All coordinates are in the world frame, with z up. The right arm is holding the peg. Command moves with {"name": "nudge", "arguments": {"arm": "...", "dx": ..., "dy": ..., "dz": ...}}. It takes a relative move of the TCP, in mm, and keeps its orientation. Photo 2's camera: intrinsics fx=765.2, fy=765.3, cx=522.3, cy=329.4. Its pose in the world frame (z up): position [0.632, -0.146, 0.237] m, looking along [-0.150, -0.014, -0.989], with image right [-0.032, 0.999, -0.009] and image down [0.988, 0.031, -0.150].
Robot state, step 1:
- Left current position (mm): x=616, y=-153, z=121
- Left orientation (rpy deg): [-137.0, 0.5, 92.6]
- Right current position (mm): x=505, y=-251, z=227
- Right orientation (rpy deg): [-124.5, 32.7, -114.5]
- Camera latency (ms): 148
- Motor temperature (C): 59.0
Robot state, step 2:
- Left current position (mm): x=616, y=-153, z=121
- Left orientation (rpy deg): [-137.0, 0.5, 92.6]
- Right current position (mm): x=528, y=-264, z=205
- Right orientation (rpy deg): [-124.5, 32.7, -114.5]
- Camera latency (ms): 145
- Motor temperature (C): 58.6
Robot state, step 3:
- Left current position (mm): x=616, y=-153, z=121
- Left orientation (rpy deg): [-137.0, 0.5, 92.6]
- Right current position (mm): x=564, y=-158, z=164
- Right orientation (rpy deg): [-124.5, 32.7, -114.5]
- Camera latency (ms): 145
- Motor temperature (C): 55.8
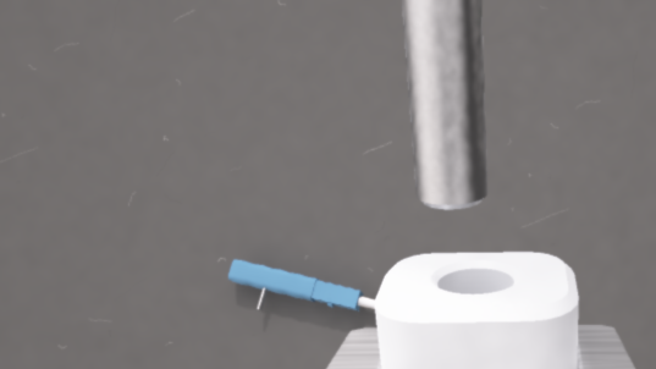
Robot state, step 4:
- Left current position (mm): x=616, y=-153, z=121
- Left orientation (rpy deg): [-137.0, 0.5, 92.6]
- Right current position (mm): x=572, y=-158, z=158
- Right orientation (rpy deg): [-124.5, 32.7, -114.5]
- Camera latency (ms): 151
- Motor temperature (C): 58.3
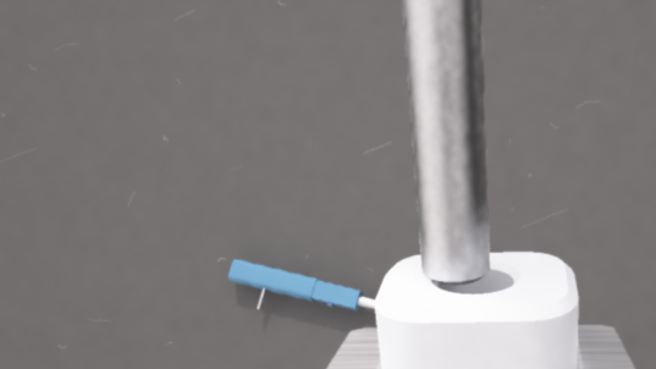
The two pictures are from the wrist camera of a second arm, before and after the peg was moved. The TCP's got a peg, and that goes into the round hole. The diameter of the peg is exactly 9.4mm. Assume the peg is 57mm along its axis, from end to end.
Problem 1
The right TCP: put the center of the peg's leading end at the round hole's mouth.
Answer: {"name": "nudge", "arguments": {"arm": "right", "dx": 0, "dy": 3, "dz": 0}}

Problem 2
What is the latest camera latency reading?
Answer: 151 ms

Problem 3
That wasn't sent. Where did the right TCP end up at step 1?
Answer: x=505, y=-251, z=227
